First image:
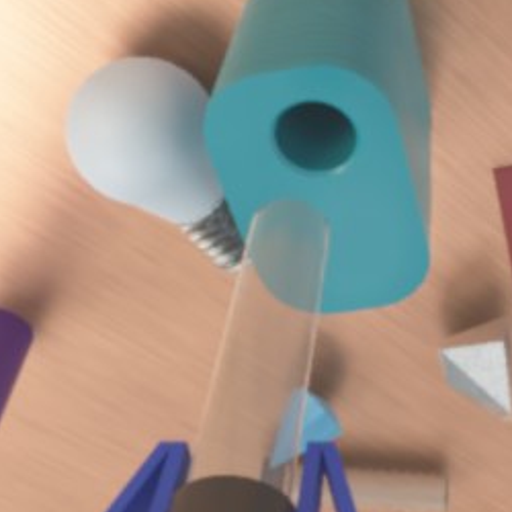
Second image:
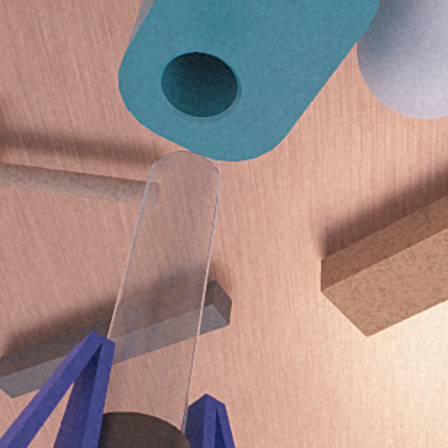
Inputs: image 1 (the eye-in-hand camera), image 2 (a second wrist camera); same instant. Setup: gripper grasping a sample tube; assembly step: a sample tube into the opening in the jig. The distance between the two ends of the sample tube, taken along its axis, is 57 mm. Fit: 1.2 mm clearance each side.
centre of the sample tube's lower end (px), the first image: (291, 227)
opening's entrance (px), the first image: (315, 139)
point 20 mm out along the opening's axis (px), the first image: (302, 209)
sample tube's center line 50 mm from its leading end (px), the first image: (236, 506)
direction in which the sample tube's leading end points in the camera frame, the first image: [0.00, -0.64, 0.77]
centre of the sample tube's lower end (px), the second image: (185, 176)
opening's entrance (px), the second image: (199, 87)
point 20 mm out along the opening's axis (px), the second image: (185, 153)
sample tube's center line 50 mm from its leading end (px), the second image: (133, 439)
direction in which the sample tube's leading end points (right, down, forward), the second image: [0.00, -0.64, 0.77]
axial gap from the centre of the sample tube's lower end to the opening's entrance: 24.9 mm
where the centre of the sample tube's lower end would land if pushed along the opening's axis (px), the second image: (202, 92)
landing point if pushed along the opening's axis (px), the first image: (308, 137)
